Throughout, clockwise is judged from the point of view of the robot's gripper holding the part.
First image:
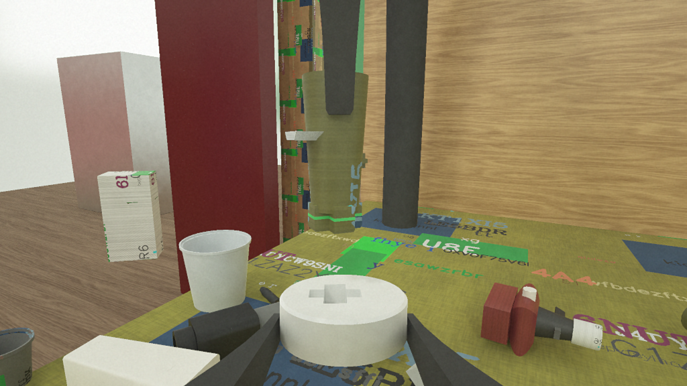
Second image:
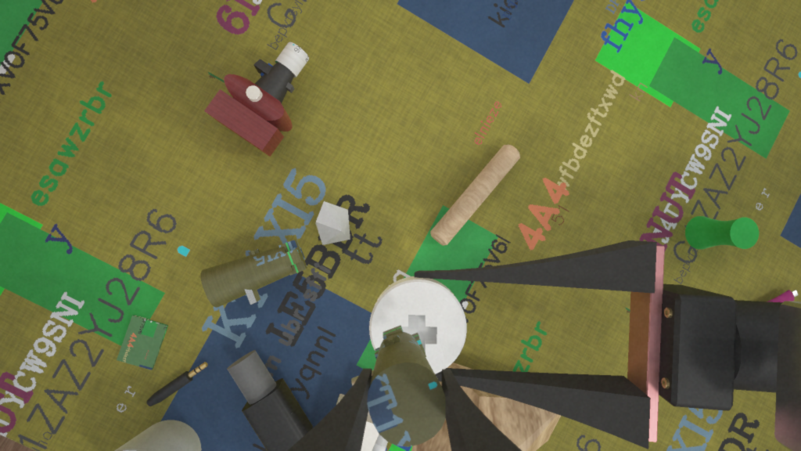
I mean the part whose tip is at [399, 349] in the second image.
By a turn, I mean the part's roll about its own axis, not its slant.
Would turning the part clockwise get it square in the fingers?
Yes
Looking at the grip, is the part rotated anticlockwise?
Yes
